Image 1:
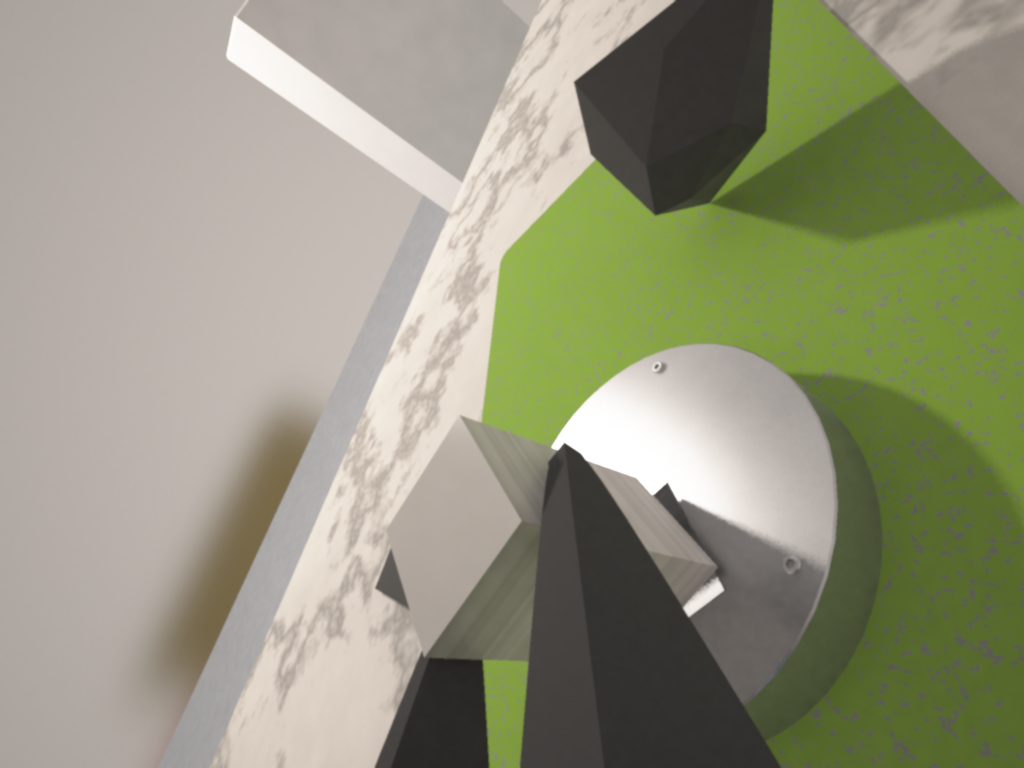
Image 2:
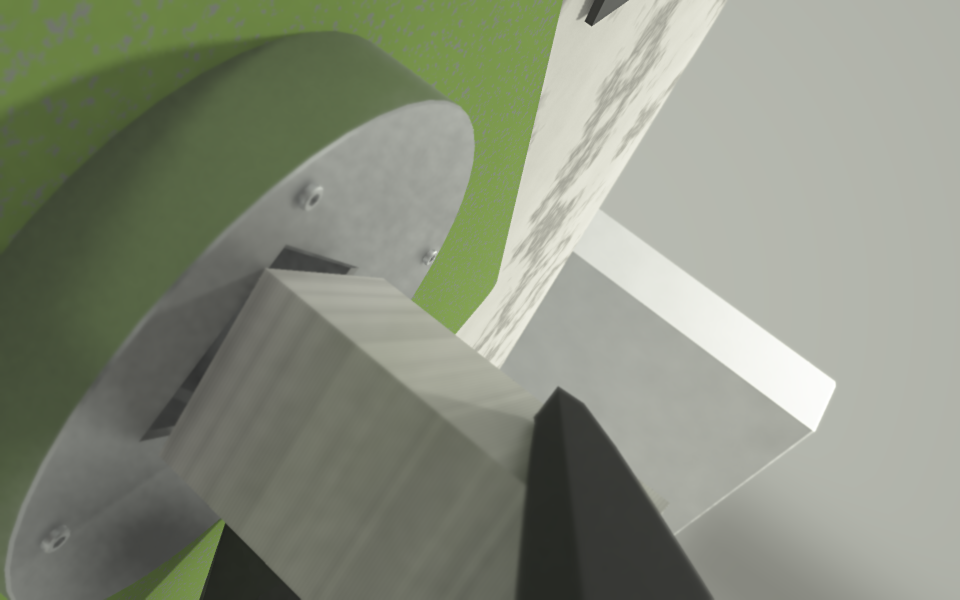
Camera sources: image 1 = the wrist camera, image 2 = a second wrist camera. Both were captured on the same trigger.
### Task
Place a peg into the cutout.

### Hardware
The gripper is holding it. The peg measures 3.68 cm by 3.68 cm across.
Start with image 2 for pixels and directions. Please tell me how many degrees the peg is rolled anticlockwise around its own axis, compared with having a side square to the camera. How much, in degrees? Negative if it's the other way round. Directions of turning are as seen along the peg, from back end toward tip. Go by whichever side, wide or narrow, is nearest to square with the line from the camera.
25

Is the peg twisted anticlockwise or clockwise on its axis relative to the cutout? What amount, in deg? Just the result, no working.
10° anticlockwise

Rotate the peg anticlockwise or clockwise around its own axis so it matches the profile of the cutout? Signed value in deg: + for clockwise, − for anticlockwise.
10

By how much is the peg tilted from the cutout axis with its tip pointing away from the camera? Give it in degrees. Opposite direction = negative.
10
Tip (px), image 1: (635, 565)
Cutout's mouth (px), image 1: (645, 570)
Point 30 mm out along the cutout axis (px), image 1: (570, 538)
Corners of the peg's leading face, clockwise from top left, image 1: (636, 477), (717, 567), (633, 665), (570, 564)
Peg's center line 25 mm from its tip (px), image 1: (576, 553)
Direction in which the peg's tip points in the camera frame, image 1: [0.75, 0.32, 0.58]
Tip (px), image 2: (280, 358)
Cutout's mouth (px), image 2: (262, 343)
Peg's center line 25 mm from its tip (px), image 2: (380, 446)
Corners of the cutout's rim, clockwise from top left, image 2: (284, 250), (354, 271), (245, 416), (145, 436)
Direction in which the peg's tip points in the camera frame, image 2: [-0.75, -0.57, 0.33]
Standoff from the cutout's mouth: 4 mm
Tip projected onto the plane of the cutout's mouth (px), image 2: (262, 344)
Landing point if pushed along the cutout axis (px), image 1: (645, 570)
